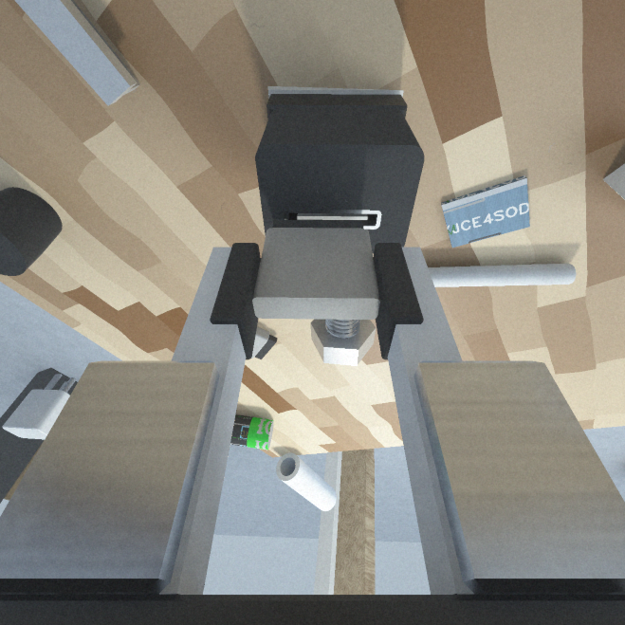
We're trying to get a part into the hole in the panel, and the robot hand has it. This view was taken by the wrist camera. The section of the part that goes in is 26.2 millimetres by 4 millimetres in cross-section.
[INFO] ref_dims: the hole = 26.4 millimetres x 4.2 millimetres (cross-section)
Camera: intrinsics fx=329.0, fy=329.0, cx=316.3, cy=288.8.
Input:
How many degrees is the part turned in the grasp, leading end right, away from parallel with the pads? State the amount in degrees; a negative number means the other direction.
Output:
+1

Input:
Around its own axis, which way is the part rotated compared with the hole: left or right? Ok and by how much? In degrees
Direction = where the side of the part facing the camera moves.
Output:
0°

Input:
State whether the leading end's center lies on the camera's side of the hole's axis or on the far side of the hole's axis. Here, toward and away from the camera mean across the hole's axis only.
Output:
Far side

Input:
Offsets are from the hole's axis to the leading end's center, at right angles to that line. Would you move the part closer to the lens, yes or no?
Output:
Yes

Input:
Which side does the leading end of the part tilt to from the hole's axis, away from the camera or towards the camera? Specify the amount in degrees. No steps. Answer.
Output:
Towards, 1°

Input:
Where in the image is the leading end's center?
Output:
x=317, y=225

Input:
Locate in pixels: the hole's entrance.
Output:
x=332, y=219

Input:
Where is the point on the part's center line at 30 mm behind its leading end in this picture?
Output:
x=316, y=299

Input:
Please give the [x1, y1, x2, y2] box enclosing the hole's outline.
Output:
[287, 213, 377, 226]

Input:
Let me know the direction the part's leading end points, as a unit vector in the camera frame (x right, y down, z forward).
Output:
[0.01, -0.71, 0.70]

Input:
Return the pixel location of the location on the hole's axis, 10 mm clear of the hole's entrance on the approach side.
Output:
x=333, y=239

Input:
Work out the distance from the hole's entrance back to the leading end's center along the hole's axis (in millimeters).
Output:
1.8 mm

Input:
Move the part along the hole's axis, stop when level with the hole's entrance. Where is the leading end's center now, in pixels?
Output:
x=318, y=222

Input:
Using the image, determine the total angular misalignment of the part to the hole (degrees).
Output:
1°
